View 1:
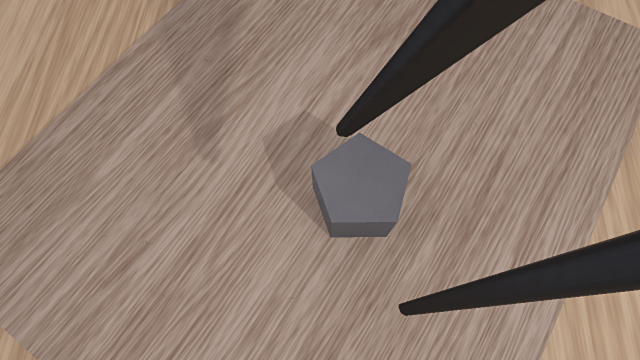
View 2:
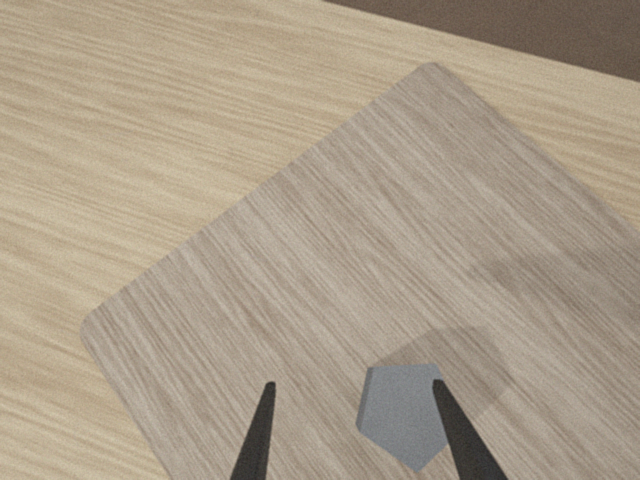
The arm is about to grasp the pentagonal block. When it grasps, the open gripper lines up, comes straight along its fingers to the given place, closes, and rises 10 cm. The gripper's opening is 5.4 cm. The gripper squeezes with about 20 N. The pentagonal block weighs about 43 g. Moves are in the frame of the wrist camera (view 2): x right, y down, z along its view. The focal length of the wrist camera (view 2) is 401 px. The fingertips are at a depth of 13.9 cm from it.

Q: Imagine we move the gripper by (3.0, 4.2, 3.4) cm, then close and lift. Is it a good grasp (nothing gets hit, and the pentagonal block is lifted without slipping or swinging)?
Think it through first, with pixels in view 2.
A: Open fingertips: (353, 455) and (479, 453)
Their height above the table: 4.0 cm
Way in: clear.
Between the pads: nothing. They close 0.8 cm short of it.
Answer: No.

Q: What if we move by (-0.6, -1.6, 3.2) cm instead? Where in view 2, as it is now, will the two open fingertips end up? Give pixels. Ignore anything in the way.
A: (269, 321) and (396, 319)

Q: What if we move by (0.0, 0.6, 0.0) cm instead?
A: (276, 403) and (432, 401)

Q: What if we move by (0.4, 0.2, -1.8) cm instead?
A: (281, 414) and (461, 412)

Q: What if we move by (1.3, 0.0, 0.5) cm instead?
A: (313, 381) and (463, 378)

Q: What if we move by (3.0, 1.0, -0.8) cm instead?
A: (366, 427) and (533, 424)

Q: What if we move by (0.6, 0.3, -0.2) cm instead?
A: (293, 398) and (452, 396)

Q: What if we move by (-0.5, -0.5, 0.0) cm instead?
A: (262, 371) and (418, 369)

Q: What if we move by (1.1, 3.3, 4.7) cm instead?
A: (311, 420) and (428, 418)
